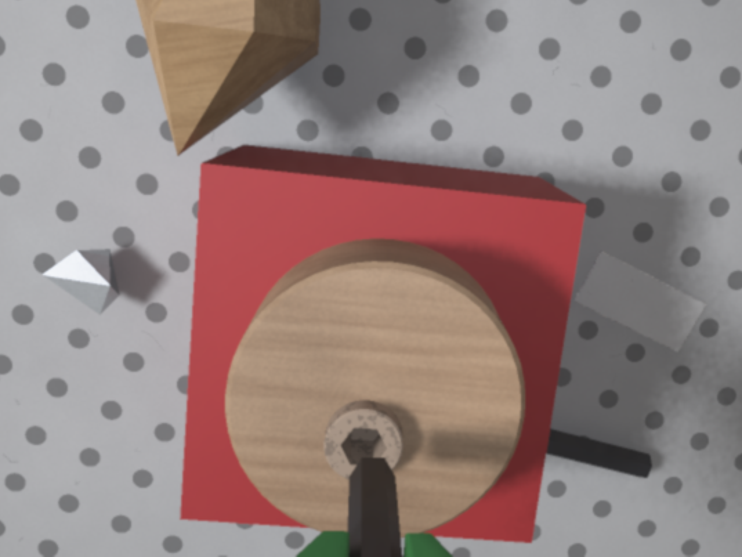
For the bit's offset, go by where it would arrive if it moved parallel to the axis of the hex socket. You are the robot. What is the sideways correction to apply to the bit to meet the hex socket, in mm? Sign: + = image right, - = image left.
-1.8 mm
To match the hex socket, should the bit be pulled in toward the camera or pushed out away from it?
Pulled in
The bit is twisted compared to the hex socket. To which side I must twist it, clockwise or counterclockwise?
Clockwise
